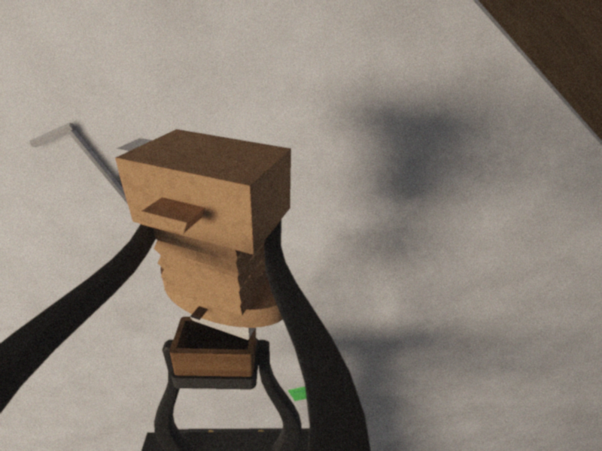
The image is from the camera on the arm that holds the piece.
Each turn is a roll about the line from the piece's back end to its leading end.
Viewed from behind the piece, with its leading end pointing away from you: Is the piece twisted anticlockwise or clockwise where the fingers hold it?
clockwise
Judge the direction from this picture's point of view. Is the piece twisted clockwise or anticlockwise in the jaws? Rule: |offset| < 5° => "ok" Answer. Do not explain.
clockwise
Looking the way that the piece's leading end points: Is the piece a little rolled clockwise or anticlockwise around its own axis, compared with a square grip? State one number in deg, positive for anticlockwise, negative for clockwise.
-22
